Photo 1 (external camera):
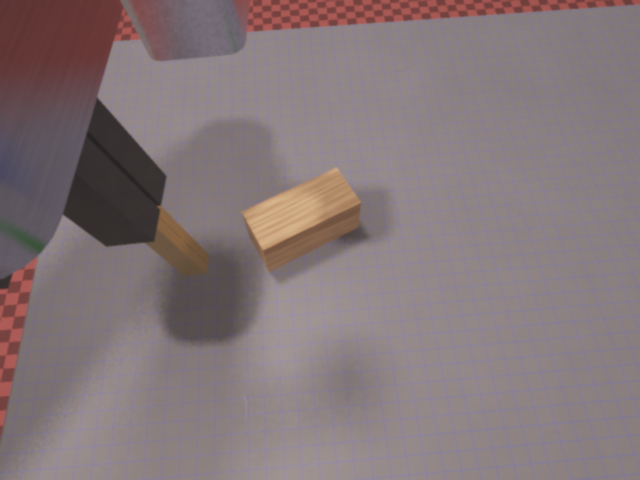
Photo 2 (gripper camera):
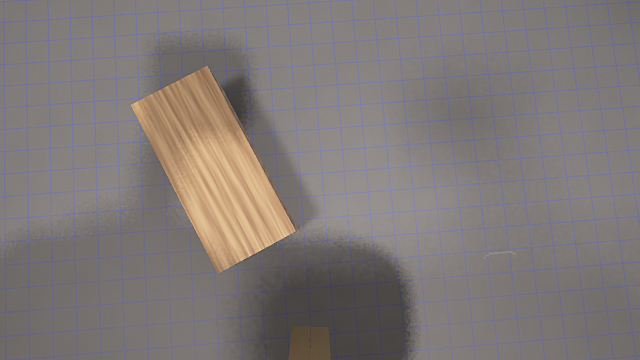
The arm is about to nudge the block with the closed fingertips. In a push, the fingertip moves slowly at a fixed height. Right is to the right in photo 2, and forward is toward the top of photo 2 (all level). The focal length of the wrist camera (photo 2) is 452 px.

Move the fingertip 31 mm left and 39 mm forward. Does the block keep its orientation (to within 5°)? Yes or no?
No
